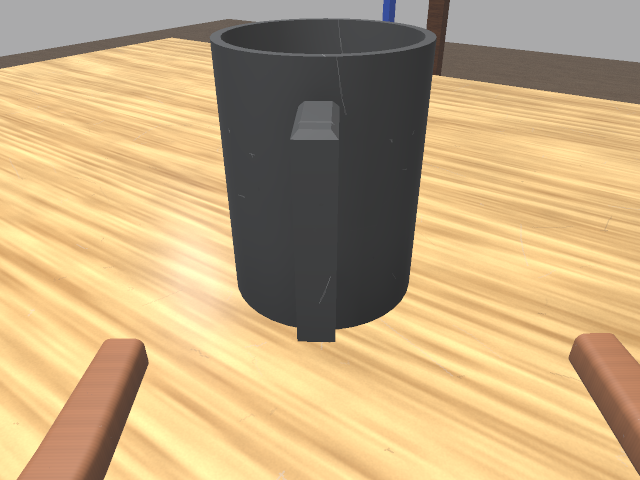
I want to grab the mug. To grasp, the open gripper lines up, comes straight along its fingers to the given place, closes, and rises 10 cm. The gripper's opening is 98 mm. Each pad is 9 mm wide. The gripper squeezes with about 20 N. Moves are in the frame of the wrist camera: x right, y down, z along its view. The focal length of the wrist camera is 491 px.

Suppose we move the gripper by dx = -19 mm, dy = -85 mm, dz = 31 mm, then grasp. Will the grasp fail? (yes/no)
yes
